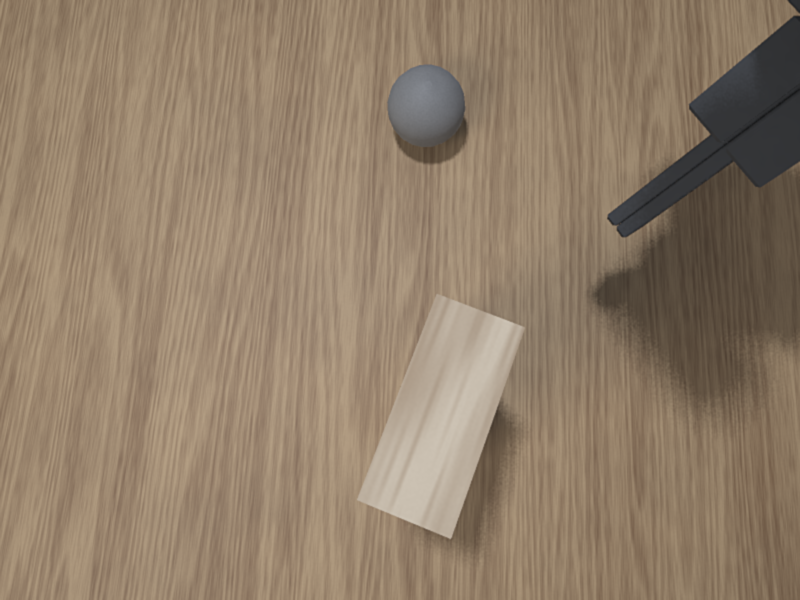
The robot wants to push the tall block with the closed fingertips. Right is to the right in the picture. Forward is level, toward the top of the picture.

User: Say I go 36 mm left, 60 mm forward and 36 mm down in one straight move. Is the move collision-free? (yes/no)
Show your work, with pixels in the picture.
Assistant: Path of the gripper's tip: [622, 223] to [498, 121]
Height above the table: 66 mm to 31 mm
Nothing is in the way.
Answer: yes
